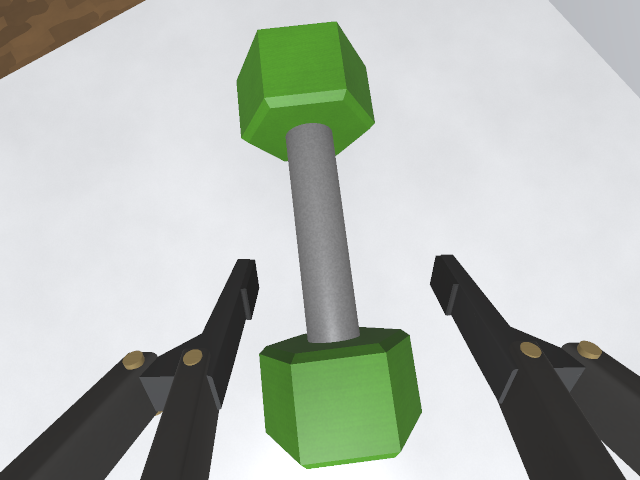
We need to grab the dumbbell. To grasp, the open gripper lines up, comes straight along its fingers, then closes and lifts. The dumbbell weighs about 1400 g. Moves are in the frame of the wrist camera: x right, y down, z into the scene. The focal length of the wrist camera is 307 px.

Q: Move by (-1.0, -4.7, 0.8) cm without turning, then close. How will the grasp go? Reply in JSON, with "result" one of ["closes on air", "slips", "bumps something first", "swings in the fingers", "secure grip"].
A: {"result": "closes on air"}
